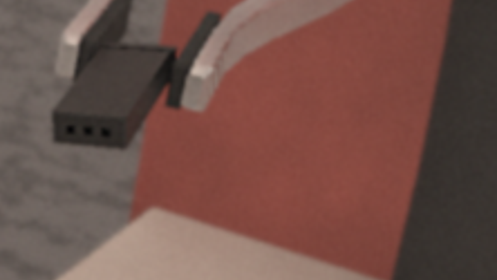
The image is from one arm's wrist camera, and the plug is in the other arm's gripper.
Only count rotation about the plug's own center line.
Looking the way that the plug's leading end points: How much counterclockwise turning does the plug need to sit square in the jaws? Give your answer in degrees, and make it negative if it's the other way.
+11
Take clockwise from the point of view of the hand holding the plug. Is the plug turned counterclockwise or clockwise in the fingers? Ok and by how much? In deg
Clockwise, 11 degrees
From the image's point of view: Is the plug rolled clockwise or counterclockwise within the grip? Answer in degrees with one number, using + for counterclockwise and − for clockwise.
+11
